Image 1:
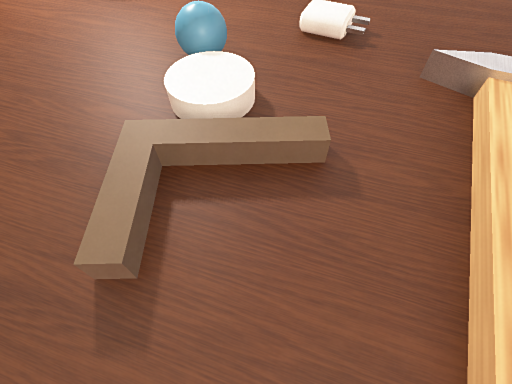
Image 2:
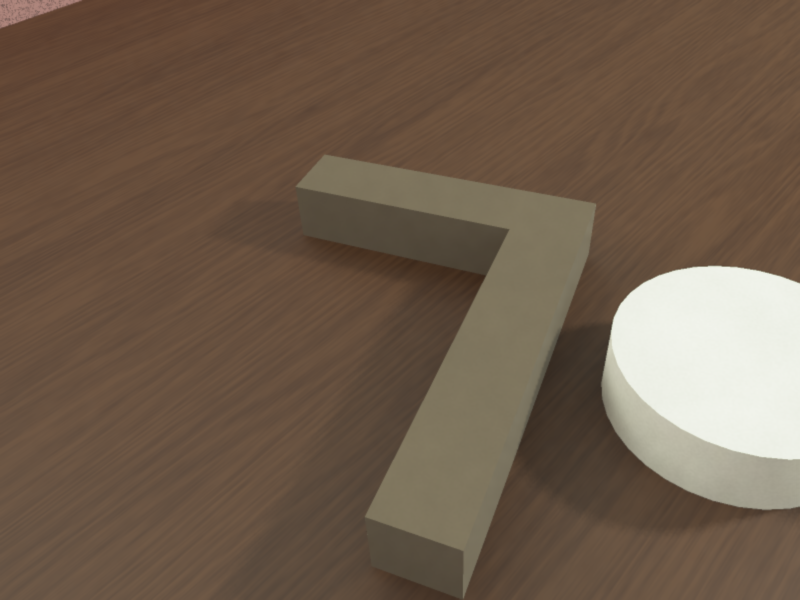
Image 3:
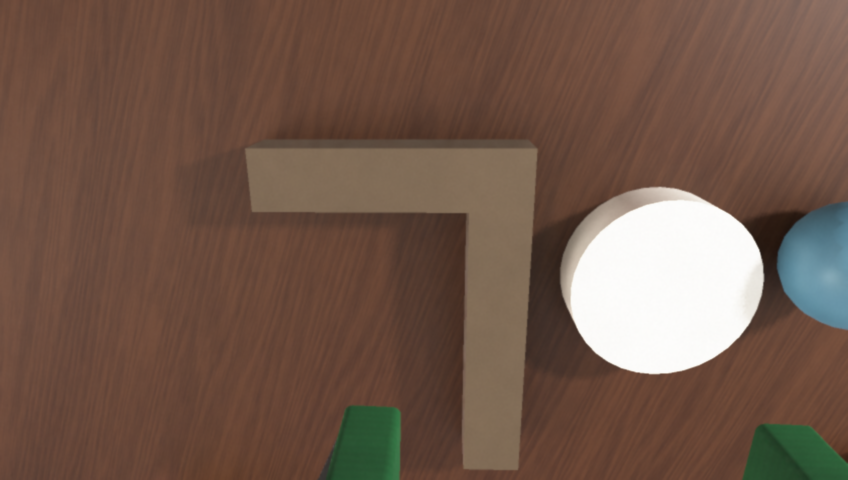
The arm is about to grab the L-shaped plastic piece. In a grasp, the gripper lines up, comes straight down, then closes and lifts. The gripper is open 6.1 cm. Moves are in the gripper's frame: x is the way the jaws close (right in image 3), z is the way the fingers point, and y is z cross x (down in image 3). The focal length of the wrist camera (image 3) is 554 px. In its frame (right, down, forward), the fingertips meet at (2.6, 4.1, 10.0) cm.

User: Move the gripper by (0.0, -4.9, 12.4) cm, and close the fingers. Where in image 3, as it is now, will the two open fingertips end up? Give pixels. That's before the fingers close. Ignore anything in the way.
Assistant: (426, 112) and (594, 117)

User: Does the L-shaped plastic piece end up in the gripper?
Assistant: No.

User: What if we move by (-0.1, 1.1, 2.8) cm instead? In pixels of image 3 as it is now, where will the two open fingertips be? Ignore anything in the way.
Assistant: (404, 412) and (665, 424)
